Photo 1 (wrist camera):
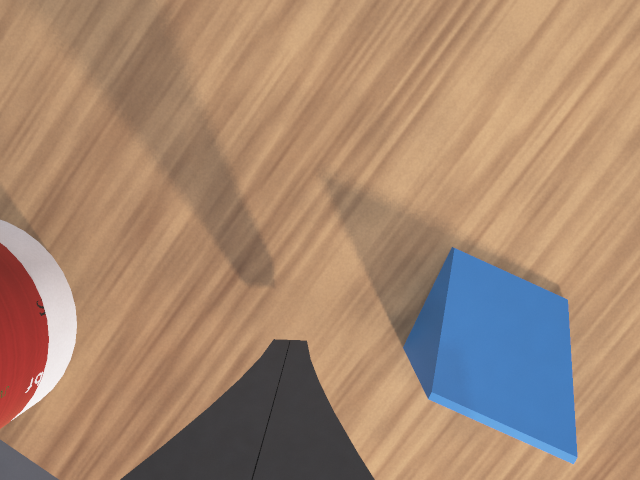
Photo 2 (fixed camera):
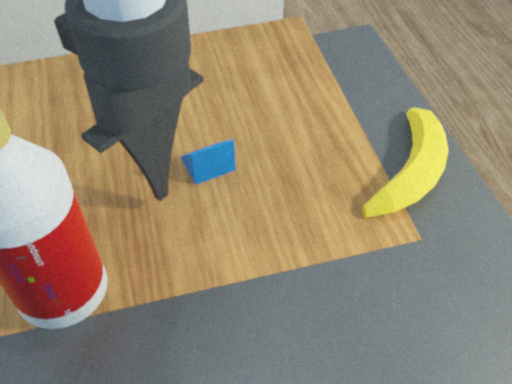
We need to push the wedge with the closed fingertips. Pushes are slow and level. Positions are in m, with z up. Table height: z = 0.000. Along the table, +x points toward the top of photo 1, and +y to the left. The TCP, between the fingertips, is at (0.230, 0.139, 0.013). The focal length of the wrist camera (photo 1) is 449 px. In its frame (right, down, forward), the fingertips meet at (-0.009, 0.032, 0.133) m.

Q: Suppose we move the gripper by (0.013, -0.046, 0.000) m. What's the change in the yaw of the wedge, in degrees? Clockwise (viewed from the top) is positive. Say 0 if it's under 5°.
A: 19

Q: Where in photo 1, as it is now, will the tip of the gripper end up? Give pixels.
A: (446, 306)

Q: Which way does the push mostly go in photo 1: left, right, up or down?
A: right

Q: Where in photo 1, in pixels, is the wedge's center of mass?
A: (489, 350)

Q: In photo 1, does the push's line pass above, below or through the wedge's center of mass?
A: Above it

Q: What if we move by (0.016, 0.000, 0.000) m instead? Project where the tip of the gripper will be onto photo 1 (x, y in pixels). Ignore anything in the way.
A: (290, 294)
